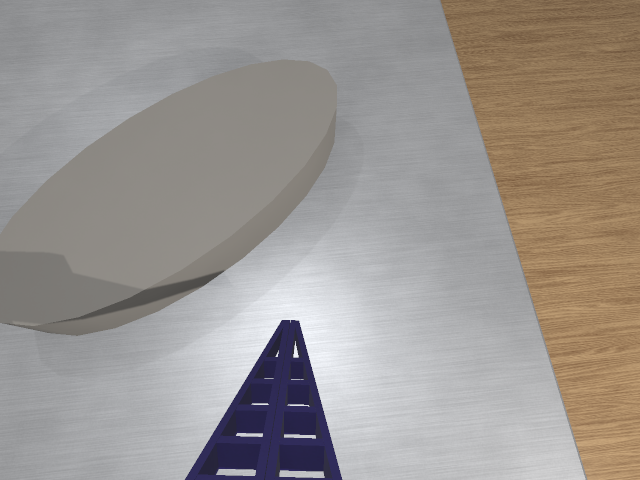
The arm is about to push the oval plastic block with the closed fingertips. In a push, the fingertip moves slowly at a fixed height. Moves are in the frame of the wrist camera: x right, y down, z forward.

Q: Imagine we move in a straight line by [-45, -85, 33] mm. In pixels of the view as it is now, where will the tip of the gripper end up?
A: [208, 151]

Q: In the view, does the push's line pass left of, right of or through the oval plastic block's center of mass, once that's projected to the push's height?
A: Right of it

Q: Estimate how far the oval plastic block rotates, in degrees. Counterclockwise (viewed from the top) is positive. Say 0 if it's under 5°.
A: 26
